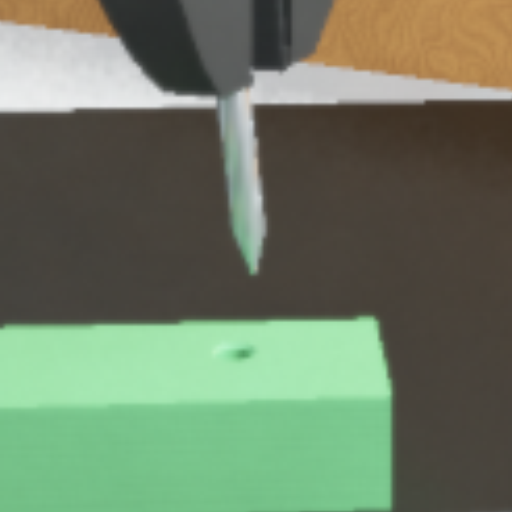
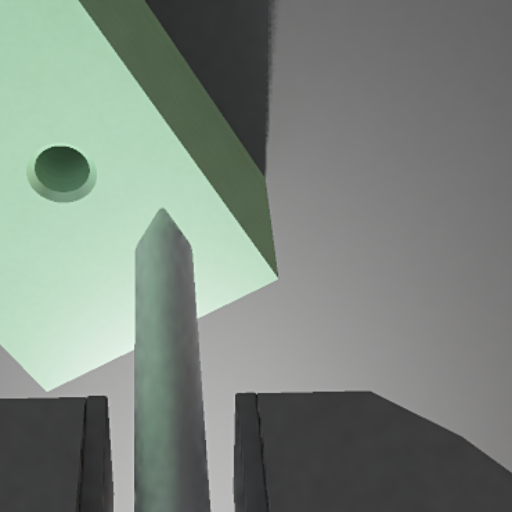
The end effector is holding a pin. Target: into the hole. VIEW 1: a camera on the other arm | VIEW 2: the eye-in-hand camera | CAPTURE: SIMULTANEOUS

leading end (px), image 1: (253, 274)
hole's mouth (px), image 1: (234, 351)
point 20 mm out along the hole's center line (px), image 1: (229, 235)
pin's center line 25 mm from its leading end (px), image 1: (236, 125)
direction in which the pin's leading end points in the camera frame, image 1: [0.04, 0.89, 0.45]
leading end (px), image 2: (162, 211)
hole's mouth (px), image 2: (61, 173)
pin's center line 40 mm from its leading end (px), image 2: (171, 490)
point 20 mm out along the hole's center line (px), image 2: (51, 295)
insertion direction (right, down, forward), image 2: [-0.06, -0.68, 0.73]
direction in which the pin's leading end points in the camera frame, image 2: [-0.07, -0.61, 0.79]
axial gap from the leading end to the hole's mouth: 9.6 mm
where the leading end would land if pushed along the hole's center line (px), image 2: (161, 157)
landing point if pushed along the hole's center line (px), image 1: (255, 327)

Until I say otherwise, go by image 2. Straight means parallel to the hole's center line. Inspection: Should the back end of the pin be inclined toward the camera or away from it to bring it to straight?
The back end should be inclined 5° away from the camera.

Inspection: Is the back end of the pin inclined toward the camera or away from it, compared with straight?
The back end is inclined 5° toward the camera.

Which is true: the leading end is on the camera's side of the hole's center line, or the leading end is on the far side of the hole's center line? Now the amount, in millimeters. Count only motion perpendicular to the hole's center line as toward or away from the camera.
camera's side, 2.6 mm

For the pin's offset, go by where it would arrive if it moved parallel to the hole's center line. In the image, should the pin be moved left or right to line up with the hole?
Left
